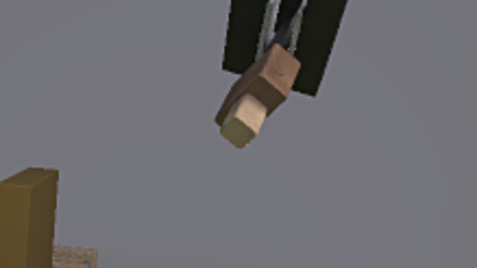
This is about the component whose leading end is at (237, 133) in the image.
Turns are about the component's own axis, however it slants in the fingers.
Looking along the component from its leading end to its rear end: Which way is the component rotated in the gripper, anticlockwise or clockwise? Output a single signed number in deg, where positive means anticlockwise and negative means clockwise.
-28
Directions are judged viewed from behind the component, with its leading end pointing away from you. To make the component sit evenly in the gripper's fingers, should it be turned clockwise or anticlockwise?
clockwise
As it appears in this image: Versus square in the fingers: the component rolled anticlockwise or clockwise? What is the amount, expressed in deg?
clockwise, 28°
